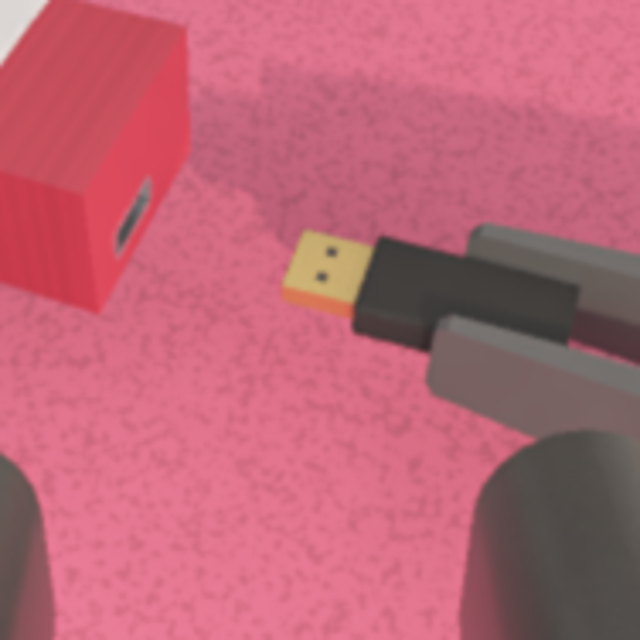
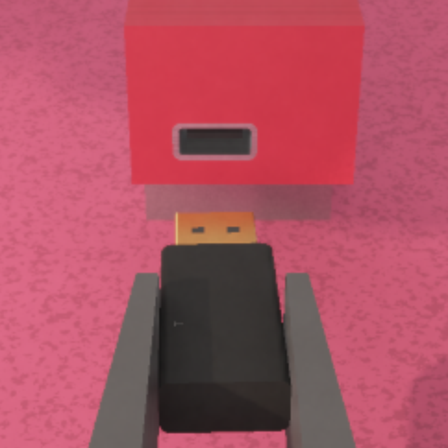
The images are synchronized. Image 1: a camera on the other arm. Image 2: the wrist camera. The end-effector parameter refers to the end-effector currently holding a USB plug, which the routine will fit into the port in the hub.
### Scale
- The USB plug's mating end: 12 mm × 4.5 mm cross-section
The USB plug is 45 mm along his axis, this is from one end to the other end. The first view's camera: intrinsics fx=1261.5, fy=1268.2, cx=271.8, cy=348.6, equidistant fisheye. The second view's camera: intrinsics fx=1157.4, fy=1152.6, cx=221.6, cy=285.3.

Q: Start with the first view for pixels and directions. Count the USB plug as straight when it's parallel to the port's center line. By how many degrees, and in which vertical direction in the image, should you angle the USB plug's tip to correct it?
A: 3° up
